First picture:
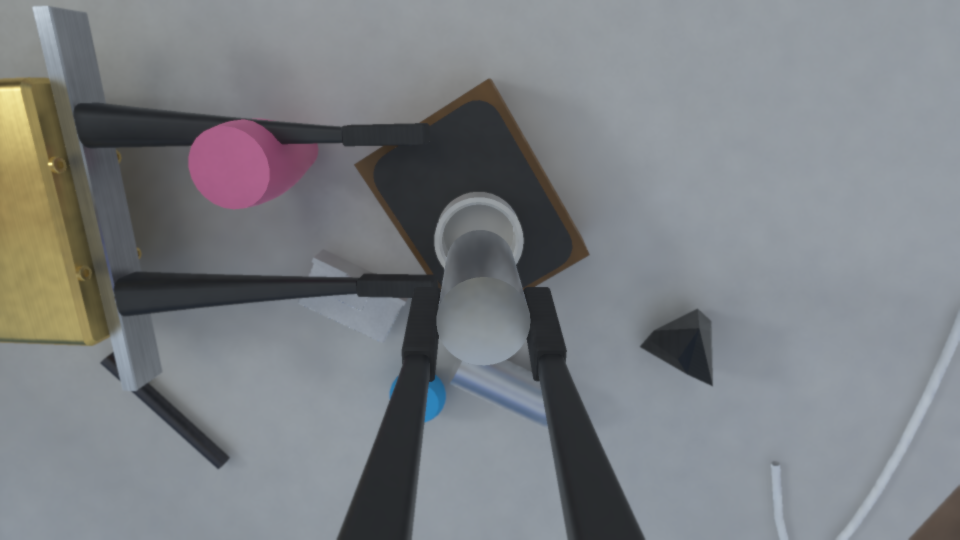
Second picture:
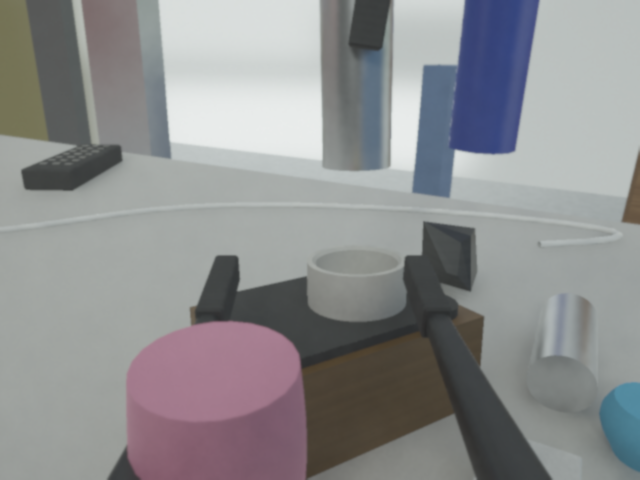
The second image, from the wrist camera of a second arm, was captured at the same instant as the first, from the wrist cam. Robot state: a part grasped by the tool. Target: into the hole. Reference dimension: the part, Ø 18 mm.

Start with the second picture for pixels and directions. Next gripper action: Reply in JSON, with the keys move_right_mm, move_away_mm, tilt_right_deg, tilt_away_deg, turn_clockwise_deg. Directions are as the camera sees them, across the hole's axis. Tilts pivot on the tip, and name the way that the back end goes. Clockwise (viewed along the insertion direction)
{"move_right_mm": 0.0, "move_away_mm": 0.0, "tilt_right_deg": 0, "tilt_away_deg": 0, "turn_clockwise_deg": 0}
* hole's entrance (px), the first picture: (478,241)
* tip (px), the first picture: (480,263)
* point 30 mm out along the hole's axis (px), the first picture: (480,267)
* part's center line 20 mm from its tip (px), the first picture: (481,285)
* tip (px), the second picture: (356,166)
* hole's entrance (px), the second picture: (356,259)
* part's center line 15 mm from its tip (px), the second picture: (356,107)
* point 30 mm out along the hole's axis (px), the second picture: (356,149)
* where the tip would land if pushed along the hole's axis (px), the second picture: (356,259)
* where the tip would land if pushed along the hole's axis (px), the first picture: (478,241)
